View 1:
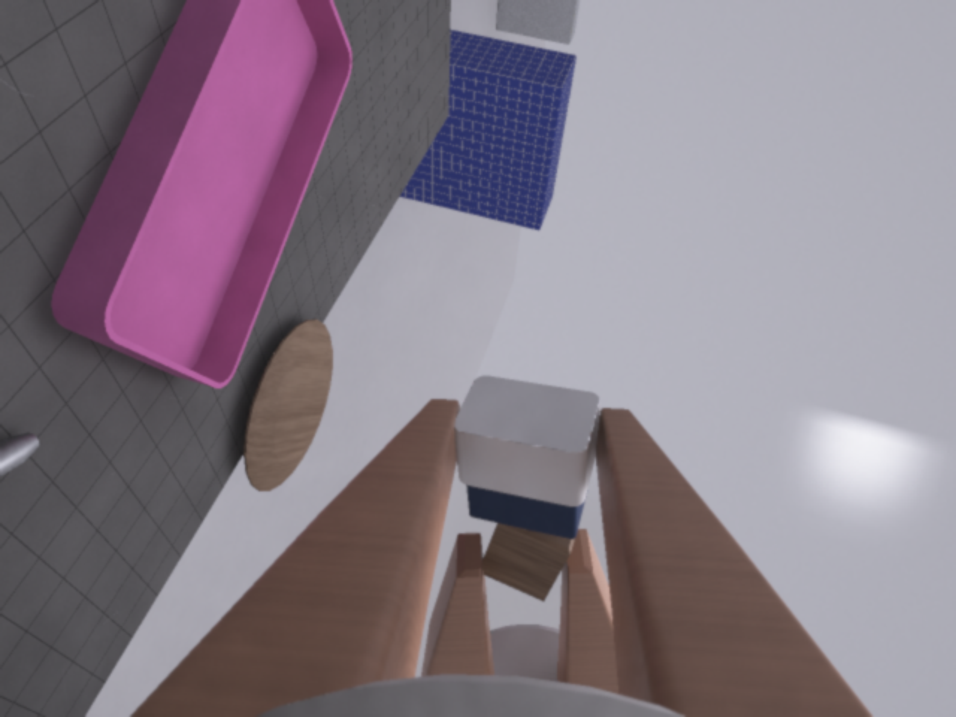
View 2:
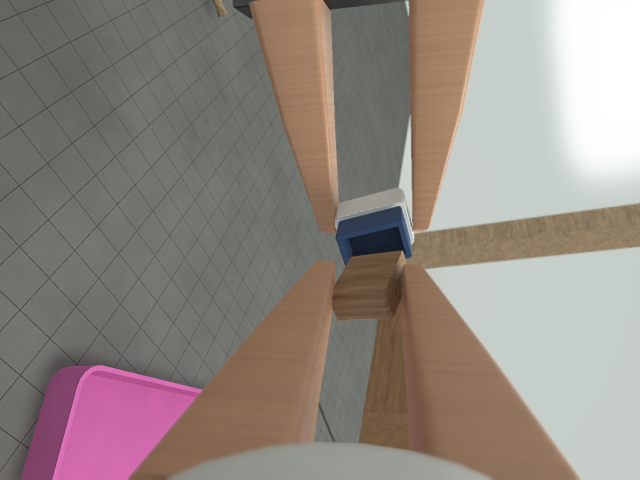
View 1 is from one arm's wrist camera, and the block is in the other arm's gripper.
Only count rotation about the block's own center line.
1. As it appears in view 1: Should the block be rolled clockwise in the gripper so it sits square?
No
